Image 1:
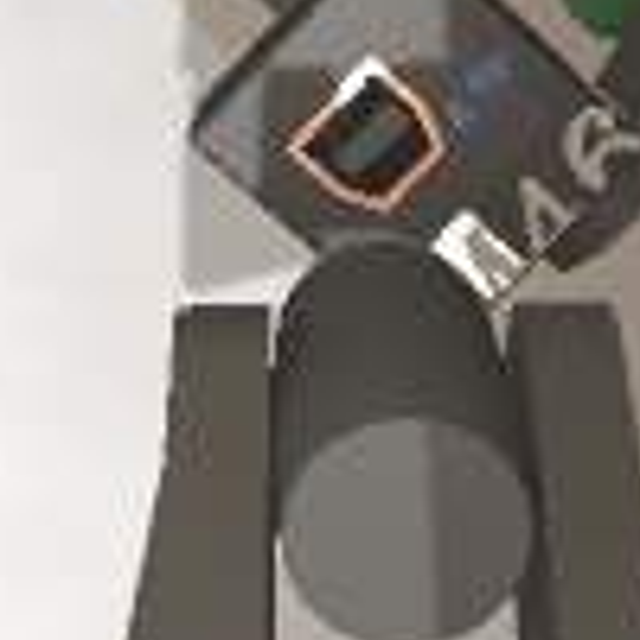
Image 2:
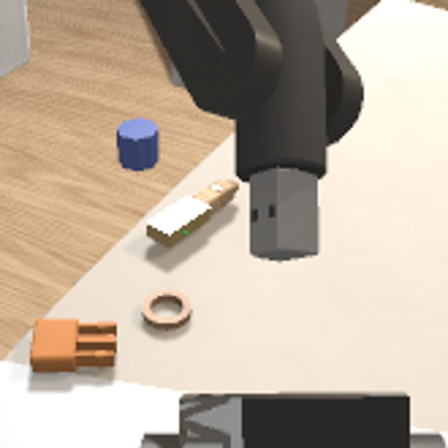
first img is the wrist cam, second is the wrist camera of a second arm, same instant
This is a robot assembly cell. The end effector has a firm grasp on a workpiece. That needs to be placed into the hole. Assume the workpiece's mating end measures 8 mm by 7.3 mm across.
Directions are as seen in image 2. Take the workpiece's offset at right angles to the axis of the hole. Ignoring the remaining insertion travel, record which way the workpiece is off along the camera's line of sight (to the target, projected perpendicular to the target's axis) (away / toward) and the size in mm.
Away, 4.2 mm

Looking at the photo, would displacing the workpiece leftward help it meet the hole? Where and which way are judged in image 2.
No

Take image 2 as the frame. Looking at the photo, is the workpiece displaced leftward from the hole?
Yes
